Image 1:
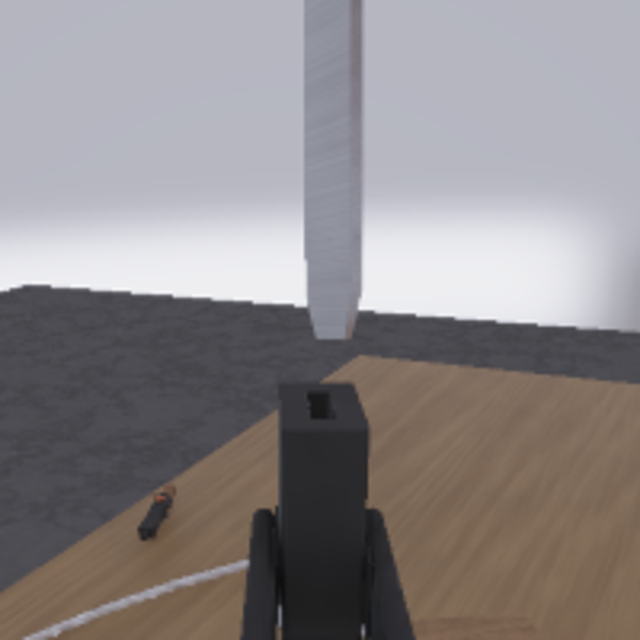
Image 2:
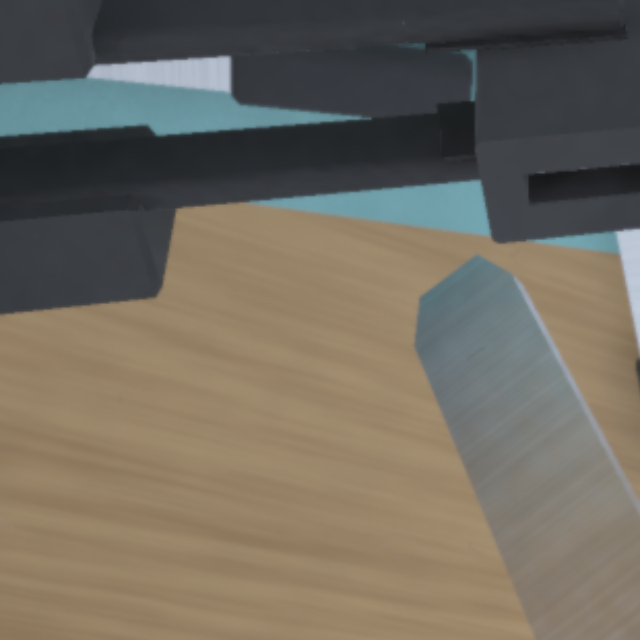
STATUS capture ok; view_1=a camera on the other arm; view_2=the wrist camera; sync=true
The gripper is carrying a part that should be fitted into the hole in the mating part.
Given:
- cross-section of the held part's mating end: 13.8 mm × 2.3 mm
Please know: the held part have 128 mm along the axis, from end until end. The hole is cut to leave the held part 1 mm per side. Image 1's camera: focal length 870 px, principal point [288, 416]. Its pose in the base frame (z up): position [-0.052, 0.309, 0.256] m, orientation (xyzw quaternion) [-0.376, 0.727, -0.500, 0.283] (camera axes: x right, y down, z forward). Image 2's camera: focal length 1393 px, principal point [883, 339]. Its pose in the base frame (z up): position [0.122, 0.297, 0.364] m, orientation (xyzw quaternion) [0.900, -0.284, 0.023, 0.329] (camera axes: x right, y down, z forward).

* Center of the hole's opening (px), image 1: [320, 404]
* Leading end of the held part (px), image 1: [333, 339]
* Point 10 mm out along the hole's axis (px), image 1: [321, 353]
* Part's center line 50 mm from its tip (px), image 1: [332, 23]
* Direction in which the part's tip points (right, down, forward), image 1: [0.01, 1.00, 0.09]
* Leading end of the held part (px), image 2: [451, 278]
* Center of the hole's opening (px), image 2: [589, 184]
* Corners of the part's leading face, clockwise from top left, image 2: [419, 297], [476, 254], [482, 260], [425, 302]
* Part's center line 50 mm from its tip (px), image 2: [584, 559]
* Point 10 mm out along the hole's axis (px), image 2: [594, 226]
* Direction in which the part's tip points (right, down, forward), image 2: [-0.46, -0.56, 0.69]
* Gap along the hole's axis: 17.3 mm
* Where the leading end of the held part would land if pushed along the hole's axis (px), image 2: [453, 200]
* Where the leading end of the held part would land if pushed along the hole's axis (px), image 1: [331, 438]
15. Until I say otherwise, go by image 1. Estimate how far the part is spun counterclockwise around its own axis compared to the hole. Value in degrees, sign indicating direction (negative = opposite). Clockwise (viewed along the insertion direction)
28
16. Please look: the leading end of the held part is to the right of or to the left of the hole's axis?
Right
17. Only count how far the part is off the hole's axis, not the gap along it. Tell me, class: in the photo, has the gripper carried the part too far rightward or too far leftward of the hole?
It has carried it too far rightward.
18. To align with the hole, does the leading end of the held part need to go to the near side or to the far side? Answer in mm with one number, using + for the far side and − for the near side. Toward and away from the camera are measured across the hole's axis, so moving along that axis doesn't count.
17.1
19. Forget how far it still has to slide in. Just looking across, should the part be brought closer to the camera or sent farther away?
farther away
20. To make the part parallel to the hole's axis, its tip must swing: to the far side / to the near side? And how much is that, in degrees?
Far side, 15°
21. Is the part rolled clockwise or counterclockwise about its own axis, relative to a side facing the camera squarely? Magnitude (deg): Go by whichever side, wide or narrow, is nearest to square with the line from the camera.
Counterclockwise, 33°
